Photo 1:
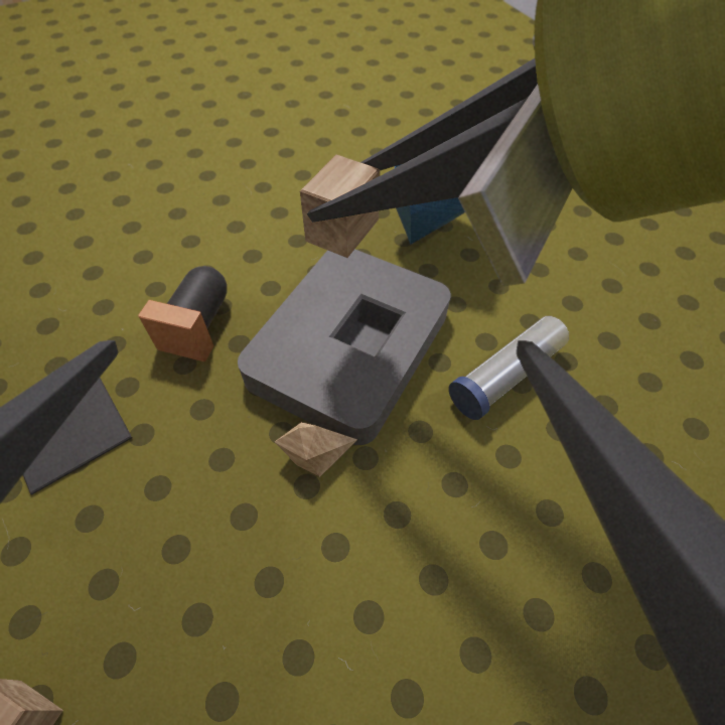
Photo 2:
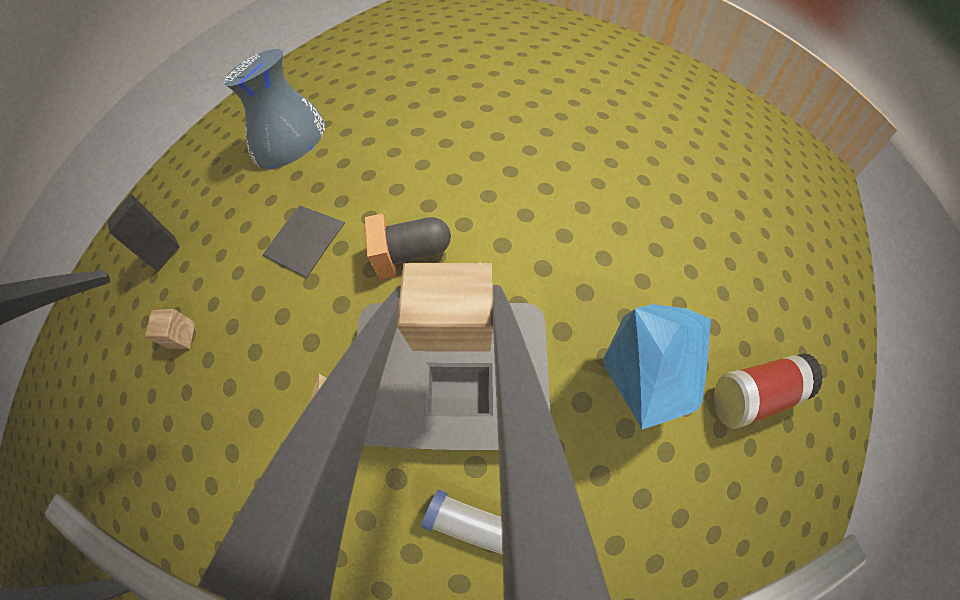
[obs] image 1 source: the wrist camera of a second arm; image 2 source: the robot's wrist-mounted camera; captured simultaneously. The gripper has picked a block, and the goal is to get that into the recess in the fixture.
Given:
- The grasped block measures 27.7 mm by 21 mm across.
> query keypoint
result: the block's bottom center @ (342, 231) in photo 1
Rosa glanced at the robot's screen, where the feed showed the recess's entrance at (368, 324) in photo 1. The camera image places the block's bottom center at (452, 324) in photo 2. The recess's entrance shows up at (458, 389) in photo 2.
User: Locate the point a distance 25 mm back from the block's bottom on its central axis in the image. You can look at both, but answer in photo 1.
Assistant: (340, 183)

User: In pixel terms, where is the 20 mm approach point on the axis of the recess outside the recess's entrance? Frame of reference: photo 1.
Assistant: (368, 298)

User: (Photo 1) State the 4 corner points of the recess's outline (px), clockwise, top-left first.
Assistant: (362, 296), (402, 313), (374, 354), (333, 335)

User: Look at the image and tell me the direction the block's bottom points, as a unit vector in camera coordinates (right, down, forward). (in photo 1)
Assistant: [0.00, 0.56, 0.83]

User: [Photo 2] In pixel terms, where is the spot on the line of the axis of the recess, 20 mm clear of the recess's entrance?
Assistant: (456, 381)

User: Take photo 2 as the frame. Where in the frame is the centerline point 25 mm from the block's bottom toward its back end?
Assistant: (446, 295)

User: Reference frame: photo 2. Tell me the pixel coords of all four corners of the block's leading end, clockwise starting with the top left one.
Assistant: (418, 300), (487, 300), (488, 350), (415, 349)

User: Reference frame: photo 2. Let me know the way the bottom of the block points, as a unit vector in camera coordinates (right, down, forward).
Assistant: [0.00, 0.41, 0.91]

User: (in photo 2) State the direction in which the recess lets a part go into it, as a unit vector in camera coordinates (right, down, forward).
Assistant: [0.00, 0.41, 0.91]

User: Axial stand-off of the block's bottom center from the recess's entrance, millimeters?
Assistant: 56.1 mm

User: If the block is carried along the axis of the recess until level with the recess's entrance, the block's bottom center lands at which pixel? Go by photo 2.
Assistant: (460, 362)

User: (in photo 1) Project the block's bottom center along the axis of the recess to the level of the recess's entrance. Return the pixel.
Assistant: (345, 313)

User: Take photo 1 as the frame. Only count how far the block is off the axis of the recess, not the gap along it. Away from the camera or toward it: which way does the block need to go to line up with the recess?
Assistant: toward

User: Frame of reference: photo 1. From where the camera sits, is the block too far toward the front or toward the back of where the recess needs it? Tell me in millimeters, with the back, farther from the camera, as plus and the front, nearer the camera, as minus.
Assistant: +7.5 mm

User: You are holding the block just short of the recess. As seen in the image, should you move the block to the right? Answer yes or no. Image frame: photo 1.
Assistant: Yes

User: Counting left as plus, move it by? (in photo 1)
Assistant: -12.0 mm
